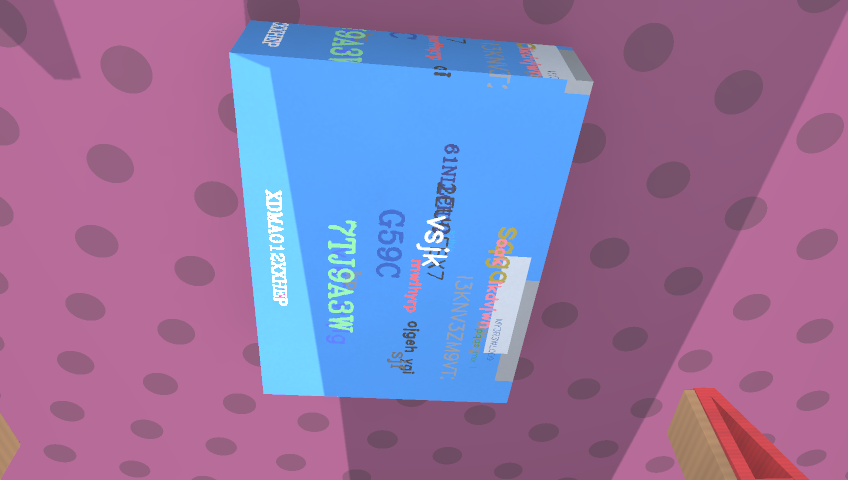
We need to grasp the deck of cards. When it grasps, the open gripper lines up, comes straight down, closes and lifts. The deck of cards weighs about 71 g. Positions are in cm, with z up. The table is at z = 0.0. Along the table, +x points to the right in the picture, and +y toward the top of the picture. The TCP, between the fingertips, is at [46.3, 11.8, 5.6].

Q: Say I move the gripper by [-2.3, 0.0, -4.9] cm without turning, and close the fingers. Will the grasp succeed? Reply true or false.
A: false

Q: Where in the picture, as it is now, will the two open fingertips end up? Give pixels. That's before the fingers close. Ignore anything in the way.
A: [19, 234] and [494, 230]

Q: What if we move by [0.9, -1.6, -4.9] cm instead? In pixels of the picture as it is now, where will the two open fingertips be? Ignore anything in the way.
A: [185, 287] and [621, 283]

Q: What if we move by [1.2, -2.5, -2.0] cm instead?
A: [167, 411] and [665, 403]

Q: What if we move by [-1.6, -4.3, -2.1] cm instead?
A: [65, 466] and [526, 458]

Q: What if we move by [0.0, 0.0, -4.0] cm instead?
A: [110, 258] and [606, 254]
